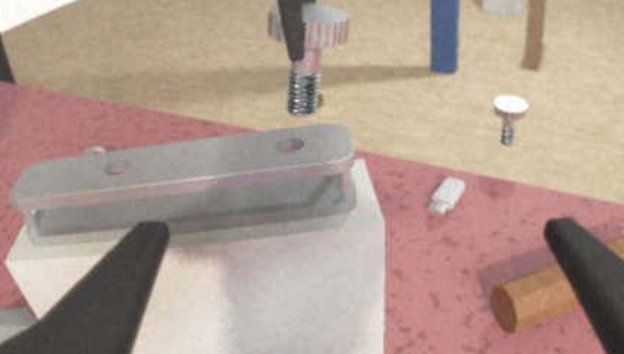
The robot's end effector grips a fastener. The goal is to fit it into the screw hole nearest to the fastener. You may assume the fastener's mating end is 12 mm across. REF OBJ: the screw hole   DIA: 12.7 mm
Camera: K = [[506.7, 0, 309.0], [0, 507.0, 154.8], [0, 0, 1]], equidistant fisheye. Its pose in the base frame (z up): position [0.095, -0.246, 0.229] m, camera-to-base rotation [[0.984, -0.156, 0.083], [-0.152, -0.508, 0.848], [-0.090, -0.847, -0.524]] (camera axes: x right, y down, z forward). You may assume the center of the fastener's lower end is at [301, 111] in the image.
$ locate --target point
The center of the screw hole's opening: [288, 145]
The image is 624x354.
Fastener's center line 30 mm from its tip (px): [307, 35]
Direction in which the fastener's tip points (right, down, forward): [-0.09, 0.86, 0.50]
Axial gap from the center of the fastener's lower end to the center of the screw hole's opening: 20.8 mm
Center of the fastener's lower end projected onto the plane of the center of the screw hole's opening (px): [306, 157]
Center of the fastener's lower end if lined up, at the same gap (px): [283, 100]
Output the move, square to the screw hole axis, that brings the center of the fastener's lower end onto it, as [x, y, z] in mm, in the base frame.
[-5.6, 11.6, 0.0]
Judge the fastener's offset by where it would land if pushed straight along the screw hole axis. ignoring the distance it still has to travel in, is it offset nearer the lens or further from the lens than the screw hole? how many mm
nearer the lens, 11.1 mm
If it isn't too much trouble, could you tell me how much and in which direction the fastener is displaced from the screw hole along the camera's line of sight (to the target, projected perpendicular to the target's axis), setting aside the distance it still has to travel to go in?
11.1 mm toward the camera
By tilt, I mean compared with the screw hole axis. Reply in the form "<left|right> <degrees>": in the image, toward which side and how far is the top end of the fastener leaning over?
right 10
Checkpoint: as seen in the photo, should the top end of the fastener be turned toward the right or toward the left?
left
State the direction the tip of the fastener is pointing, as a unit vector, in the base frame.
[-0.18, 0.00, -0.98]
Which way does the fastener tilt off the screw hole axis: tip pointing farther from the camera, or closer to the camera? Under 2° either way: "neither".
neither
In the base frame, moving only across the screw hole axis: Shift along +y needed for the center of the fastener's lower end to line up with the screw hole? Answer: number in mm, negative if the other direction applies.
11.6
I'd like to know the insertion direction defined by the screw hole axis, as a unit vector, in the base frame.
[0.00, 0.00, -1.00]
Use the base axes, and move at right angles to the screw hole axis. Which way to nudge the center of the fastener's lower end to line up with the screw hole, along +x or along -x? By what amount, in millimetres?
-x, 5.6 mm
